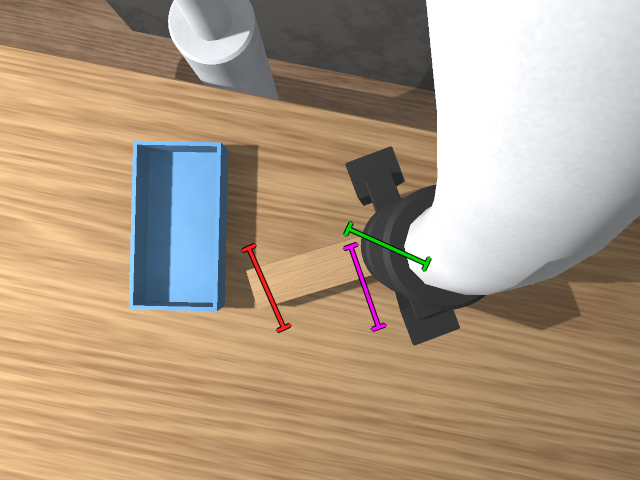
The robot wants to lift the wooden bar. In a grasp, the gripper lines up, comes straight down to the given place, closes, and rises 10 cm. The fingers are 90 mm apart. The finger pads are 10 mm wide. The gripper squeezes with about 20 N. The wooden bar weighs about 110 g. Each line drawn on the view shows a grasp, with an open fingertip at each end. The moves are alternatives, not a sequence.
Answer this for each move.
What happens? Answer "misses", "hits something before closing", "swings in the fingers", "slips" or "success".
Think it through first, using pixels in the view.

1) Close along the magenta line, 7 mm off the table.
Open fingertips: [350, 246] and [378, 327]
Way in: a finger hits the wooden bar at [356, 243].
Answer: hits something before closing

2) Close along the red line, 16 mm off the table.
Open fingertips: [248, 248] and [283, 327]
Way in: clear.
The fingers overlap it by 14 mm from their tips.
Width at the pads: 40 mm
Once gripped, the pads press on it about 5° from head-on.
Weight: about 110 g
Center of mass: [324, 267], 64 mm horizontally from the middle of where it's gripped
The pads can hold that.
Answer: success
